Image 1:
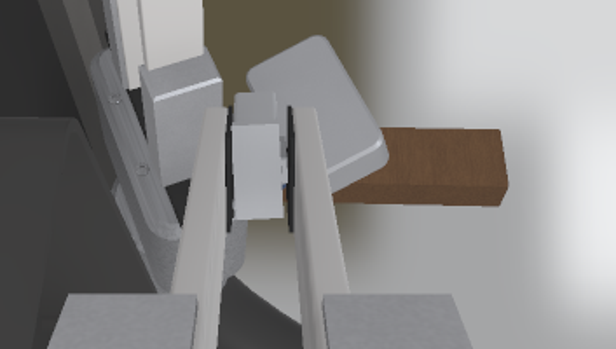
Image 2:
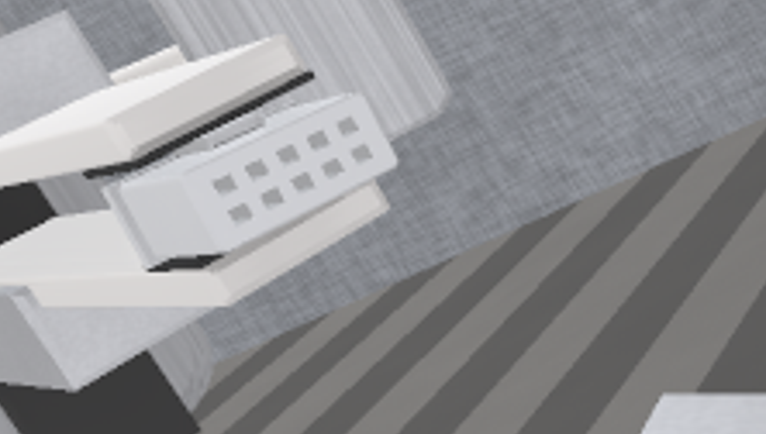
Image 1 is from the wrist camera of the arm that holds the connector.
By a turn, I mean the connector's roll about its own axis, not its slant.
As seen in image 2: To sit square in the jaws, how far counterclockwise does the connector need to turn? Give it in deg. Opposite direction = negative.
+3
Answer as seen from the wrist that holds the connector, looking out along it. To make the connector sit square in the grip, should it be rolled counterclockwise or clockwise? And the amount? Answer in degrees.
3° clockwise
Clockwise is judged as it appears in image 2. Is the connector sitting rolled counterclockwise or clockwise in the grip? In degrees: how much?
3° clockwise
